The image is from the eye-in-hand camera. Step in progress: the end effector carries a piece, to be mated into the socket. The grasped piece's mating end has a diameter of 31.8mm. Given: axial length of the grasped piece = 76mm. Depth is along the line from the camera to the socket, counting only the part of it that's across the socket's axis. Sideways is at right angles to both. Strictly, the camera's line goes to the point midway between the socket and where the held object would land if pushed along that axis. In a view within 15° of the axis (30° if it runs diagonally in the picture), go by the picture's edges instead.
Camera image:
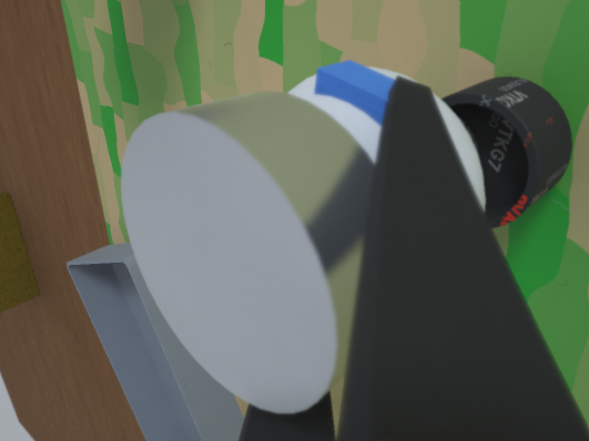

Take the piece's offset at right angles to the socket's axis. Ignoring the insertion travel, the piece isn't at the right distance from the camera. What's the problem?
It's too far from the camera.
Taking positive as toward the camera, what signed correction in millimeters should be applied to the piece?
+4 mm
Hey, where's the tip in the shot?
(435, 155)
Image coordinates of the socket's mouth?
(469, 163)
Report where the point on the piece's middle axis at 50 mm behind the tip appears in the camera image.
(312, 220)
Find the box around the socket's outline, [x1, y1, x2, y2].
[418, 103, 528, 219]
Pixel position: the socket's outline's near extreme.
(519, 136)
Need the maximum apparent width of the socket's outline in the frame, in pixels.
121 px
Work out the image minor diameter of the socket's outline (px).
105 px
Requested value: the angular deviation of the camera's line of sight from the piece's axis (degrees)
35 degrees
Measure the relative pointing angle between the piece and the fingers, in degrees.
43 degrees
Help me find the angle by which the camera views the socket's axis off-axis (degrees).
33 degrees
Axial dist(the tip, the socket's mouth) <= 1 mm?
no
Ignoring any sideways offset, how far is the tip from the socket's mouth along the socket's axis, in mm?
5 mm
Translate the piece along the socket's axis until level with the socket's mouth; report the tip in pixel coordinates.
(445, 149)
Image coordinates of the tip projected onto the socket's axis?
(460, 169)
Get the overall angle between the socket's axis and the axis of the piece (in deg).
0 degrees
